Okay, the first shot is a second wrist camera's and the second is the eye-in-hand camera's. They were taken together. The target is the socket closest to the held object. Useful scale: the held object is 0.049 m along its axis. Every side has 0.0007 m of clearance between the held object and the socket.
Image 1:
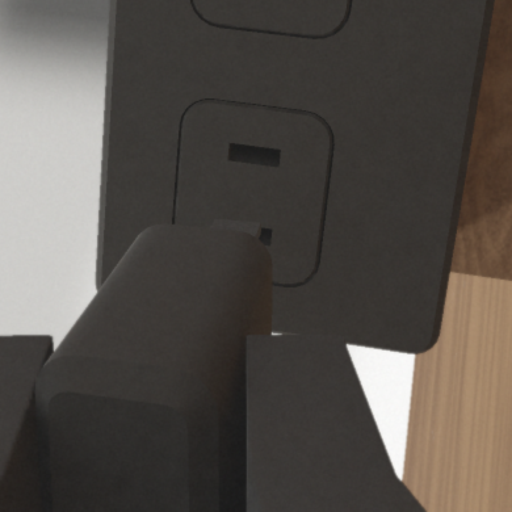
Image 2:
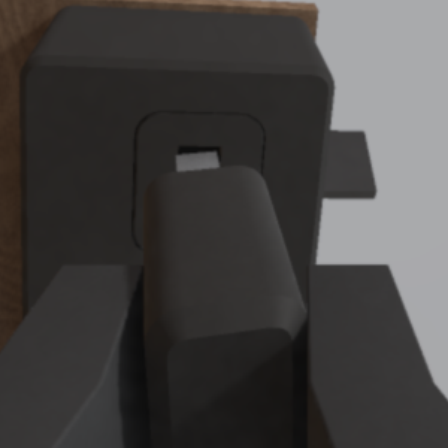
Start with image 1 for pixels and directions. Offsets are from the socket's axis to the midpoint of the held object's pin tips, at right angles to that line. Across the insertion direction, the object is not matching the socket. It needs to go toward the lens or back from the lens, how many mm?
Toward the lens, 5.3 mm.
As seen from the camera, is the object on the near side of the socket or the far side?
far
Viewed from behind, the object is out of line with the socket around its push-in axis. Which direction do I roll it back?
Clockwise
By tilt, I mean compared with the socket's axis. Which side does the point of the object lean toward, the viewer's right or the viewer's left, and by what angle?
The viewer's right, 4°
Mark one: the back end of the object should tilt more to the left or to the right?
right
